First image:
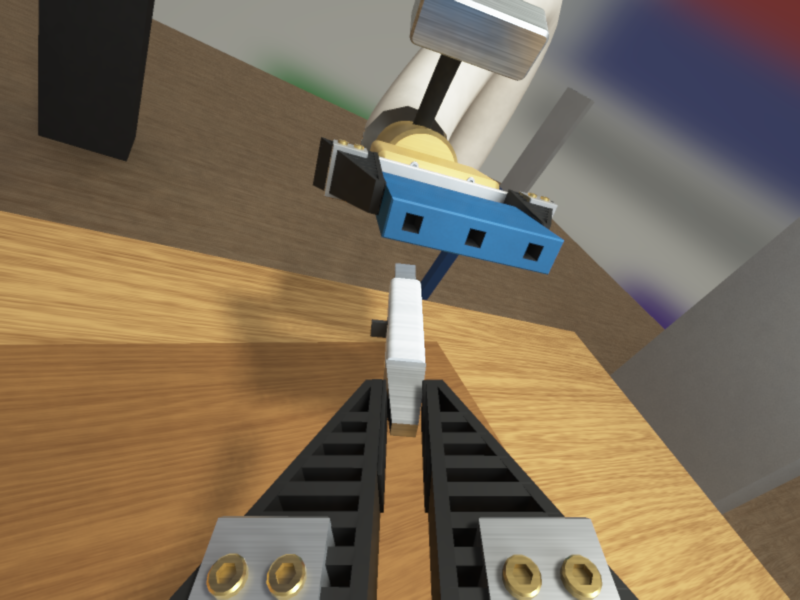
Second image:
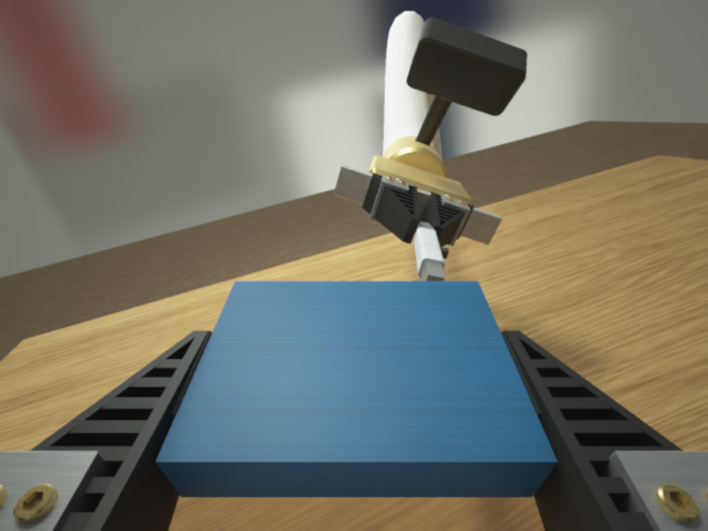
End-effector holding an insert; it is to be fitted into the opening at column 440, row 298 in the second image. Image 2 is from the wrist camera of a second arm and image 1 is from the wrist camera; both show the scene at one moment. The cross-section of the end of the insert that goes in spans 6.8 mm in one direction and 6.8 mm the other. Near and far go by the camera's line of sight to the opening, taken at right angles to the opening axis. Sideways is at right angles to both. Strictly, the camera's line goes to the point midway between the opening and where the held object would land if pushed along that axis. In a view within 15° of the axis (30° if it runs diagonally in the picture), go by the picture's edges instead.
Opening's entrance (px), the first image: (412, 223)
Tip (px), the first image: (404, 272)
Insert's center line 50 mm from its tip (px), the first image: (404, 377)
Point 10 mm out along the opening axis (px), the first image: (416, 231)
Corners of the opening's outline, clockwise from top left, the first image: (406, 212), (424, 216), (418, 234), (401, 230)
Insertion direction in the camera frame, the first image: [-0.14, -0.47, 0.87]
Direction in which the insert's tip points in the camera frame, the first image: [0.00, -0.59, 0.81]
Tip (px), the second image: (434, 283)
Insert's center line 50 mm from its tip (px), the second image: (424, 236)
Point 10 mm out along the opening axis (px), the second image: (435, 279)
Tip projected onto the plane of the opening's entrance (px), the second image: (445, 324)
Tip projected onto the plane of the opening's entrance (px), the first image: (396, 249)
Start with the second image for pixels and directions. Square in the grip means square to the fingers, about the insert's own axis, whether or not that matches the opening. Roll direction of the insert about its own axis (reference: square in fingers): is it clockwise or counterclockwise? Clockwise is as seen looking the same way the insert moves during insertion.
Clockwise
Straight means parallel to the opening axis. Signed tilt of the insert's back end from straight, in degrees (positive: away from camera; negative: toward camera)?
+11°
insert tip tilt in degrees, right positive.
-2
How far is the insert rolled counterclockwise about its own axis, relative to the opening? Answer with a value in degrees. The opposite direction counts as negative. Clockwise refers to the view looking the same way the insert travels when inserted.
+9
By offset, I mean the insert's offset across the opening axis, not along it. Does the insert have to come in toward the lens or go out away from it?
in
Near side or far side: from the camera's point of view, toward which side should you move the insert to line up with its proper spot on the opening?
Near side
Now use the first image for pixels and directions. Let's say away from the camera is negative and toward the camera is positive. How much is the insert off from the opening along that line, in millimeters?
-7.3 mm
